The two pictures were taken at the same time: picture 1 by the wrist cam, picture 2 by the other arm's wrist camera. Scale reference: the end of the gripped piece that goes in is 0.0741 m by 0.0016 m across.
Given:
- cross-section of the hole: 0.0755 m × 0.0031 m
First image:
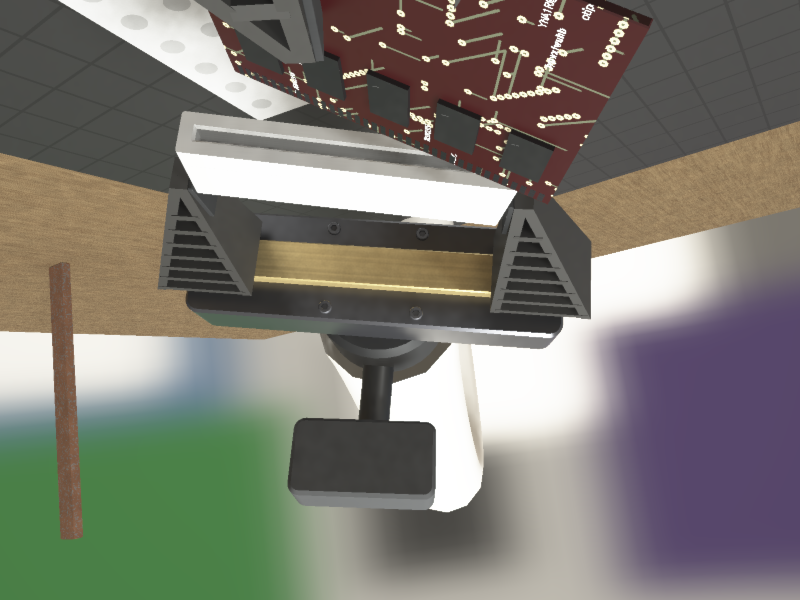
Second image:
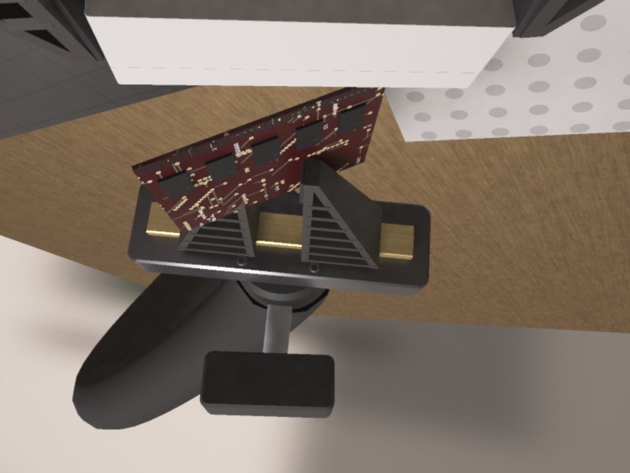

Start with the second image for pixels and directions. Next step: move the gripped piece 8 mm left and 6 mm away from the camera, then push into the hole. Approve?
Not yet. That move goes the wrong way. Tilt the gripped piece's back end 5° left, pivoting on its leading end. Turn it 20° counterclockwise, as seen from its back end. Move the gripped piece 8 mm right and 6 mm away from the camera. Then slide it straight in.

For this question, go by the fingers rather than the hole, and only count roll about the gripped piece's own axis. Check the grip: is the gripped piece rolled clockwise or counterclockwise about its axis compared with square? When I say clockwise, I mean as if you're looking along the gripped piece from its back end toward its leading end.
Clockwise
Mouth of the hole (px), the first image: (351, 151)
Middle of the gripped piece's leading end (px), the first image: (389, 133)
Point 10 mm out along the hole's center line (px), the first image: (352, 131)
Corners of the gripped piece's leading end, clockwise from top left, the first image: (244, 68), (543, 195), (540, 201), (241, 74)
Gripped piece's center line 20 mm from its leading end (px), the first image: (386, 83)
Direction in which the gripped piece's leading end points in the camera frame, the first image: [0.01, 0.22, 0.98]
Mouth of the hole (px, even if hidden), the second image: (299, 65)
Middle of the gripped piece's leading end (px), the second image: (263, 119)
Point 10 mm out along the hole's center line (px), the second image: (296, 86)
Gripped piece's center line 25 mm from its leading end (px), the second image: (269, 157)
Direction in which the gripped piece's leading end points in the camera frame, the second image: [0.02, -0.26, -0.96]
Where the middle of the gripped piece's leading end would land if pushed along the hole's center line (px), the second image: (265, 82)
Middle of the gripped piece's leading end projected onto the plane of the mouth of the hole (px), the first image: (383, 172)
